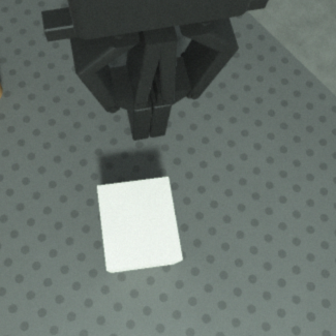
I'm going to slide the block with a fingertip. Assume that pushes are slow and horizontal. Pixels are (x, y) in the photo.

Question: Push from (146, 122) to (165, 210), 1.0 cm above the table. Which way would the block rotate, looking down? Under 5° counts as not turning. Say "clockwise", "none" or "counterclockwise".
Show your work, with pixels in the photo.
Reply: In the photo, it goes mostly down.
The center of mass is at (138, 227).
The push's line passes right of the center of mass.
Pushing down, right of the center of mass, turns it clockwise.
Answer: clockwise
